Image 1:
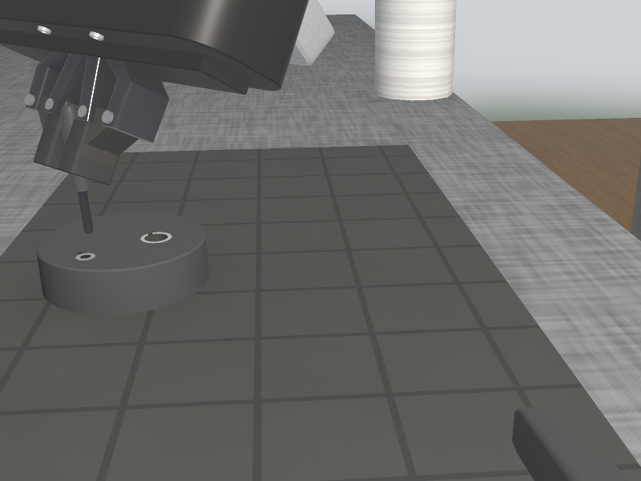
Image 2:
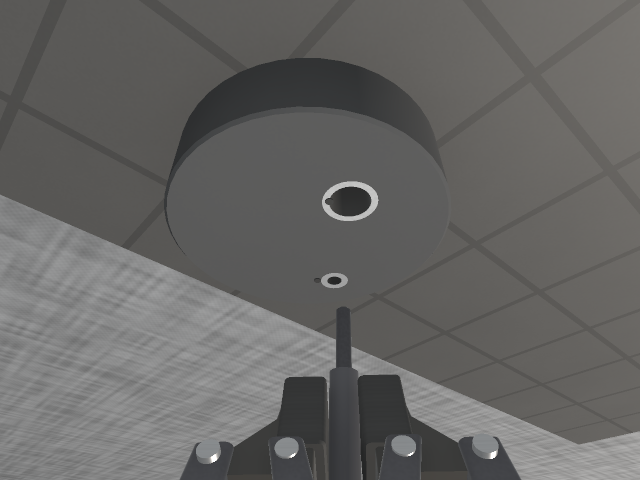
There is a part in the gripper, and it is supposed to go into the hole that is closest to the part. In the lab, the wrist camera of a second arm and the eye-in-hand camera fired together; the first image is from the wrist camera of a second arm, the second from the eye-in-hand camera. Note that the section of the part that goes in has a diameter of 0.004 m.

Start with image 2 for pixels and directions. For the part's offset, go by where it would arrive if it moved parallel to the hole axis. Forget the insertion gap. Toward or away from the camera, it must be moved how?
Away from the camera
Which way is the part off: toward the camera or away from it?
Toward the camera, 2 mm.
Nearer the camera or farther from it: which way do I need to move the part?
Farther from it.
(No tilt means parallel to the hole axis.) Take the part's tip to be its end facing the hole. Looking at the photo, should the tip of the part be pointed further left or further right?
It should be pointed further left.
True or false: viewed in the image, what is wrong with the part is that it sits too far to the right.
True
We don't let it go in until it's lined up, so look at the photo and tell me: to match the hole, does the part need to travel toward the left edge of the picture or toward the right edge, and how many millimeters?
Toward the left edge, 2 mm
